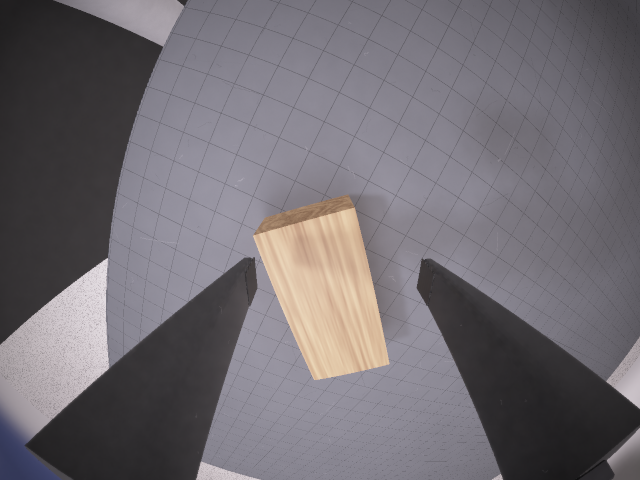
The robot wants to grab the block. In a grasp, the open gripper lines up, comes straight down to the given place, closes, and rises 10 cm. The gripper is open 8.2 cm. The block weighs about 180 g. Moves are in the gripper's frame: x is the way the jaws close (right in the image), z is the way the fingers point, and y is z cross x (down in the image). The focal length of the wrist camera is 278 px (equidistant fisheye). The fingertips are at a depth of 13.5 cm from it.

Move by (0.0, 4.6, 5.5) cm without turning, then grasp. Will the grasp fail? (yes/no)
no

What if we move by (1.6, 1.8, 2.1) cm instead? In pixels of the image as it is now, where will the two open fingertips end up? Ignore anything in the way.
(293, 284) and (428, 283)

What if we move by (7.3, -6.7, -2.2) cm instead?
(434, 137) and (575, 164)
